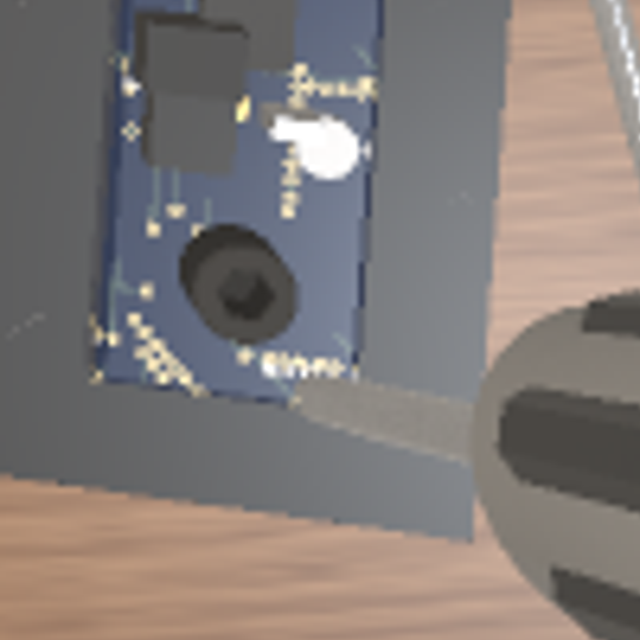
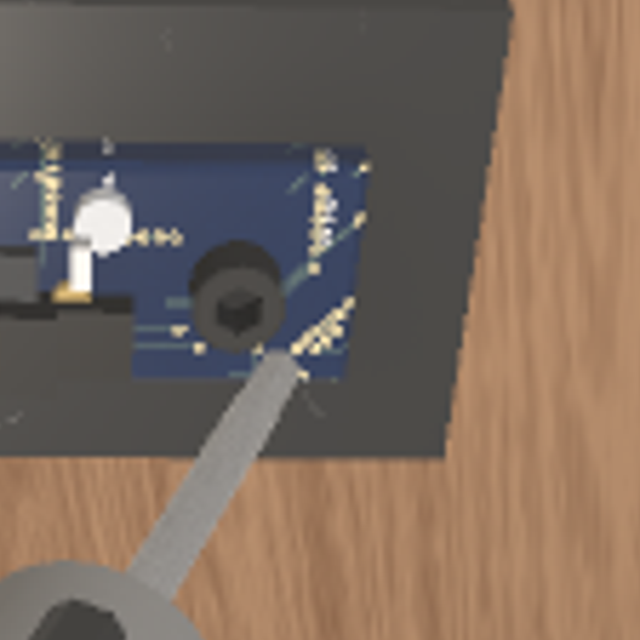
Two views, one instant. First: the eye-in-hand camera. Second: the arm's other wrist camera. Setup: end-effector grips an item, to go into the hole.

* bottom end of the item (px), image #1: (316, 397)
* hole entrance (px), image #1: (246, 296)
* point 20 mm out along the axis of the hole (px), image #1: (302, 379)
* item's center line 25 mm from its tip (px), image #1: (426, 423)
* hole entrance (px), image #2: (239, 312)
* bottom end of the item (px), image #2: (280, 369)
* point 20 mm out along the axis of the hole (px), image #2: (251, 409)
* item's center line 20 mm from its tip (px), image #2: (226, 457)
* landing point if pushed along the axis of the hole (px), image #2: (268, 292)
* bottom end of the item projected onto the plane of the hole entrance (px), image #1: (269, 328)

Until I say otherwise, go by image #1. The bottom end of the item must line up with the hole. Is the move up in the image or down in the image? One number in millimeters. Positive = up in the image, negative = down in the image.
3.1

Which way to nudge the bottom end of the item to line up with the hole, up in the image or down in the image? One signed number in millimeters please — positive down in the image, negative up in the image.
-3.1

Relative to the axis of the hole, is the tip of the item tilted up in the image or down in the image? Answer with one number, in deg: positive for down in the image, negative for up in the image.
19

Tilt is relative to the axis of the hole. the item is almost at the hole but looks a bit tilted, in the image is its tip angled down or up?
its tip is angled down.

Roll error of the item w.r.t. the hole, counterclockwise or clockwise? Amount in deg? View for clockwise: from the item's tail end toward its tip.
Unclear from this view: somewhere between 34° clockwise and 2° clockwise. I'd look again from closer, or from another side.
